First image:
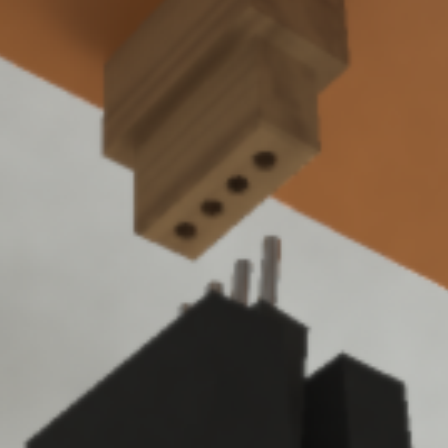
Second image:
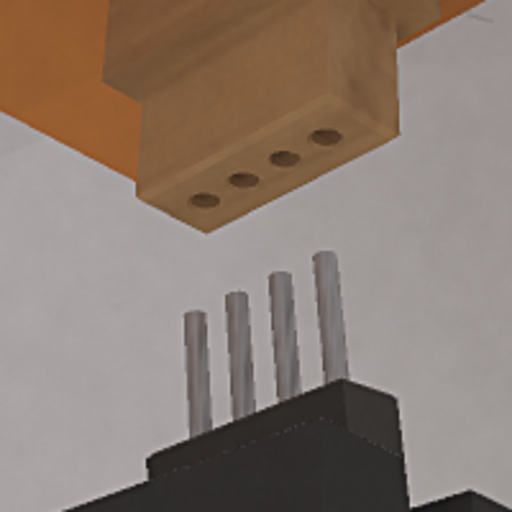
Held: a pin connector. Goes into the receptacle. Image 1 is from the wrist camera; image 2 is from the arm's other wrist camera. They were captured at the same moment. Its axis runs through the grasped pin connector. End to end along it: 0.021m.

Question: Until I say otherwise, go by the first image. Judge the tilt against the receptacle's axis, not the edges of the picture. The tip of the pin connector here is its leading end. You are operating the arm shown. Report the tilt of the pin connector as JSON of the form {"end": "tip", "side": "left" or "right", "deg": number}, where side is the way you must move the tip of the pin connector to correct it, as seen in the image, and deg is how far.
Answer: {"end": "tip", "side": "left", "deg": 6}
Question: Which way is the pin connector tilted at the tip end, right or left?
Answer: Right
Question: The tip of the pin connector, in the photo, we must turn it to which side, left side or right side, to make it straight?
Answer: left
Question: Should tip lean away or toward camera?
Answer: toward
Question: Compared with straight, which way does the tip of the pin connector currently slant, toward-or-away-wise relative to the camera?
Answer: Away from the camera
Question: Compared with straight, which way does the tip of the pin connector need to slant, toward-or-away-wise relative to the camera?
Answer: Toward the camera
